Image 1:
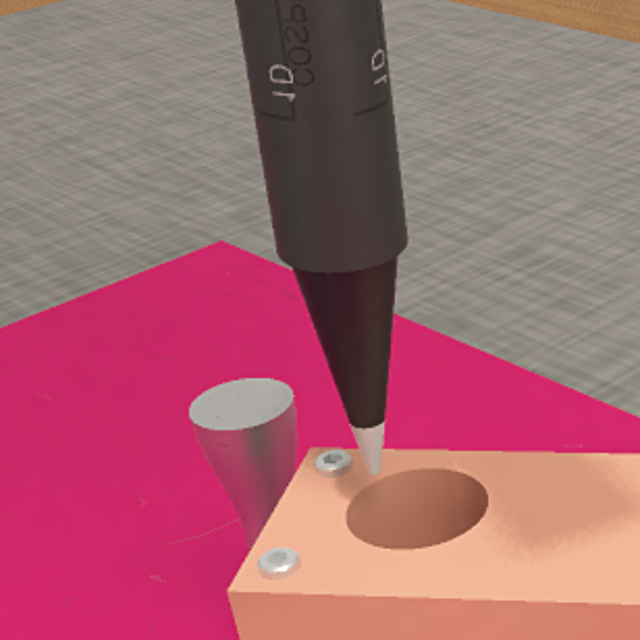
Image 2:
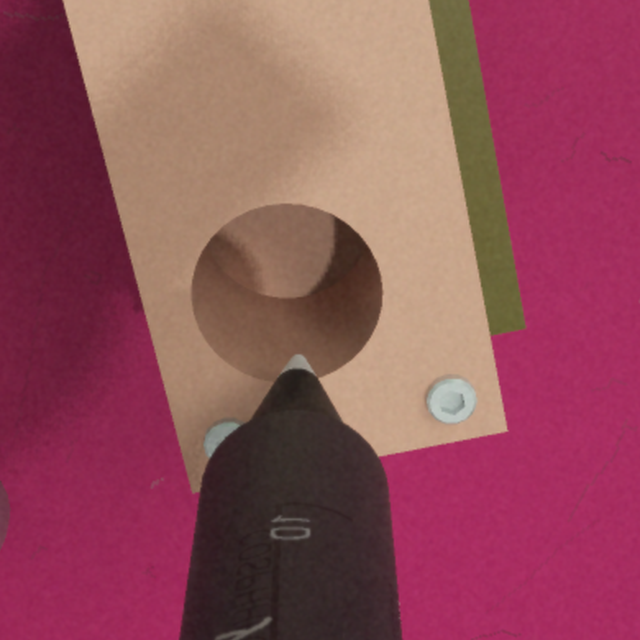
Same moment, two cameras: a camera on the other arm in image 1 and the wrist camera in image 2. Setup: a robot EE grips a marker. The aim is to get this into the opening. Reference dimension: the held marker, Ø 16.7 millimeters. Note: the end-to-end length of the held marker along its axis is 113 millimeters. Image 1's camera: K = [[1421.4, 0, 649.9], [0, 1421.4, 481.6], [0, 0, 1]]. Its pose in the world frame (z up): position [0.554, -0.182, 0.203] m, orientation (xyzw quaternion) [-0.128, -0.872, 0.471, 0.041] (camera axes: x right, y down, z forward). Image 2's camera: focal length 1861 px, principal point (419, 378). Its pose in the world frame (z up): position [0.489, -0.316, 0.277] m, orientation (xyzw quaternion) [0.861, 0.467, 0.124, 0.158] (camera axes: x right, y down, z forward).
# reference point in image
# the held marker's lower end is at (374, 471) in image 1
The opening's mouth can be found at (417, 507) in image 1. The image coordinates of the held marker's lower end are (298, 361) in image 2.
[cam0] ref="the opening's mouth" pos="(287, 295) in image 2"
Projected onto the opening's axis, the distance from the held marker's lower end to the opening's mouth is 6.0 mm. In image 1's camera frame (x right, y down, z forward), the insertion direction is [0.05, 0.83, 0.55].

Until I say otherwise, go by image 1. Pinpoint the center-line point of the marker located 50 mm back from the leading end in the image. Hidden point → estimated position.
(327, 131)
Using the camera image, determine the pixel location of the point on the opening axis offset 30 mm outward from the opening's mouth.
(385, 321)
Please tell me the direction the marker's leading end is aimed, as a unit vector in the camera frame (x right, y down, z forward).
[0.01, 0.83, 0.55]
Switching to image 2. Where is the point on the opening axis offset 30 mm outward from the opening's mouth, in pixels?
(287, 407)
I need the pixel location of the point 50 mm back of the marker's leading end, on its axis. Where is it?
(292, 575)
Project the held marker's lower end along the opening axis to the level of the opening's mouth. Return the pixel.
(297, 340)
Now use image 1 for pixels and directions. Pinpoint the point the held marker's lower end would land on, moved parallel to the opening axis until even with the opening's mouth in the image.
(381, 506)
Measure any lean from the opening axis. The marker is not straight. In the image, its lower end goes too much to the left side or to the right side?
left
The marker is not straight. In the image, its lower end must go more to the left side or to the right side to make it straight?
right
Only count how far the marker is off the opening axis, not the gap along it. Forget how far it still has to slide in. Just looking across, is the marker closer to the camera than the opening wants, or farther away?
farther away
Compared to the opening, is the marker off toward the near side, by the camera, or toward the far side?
Toward the far side, 1.9 mm.
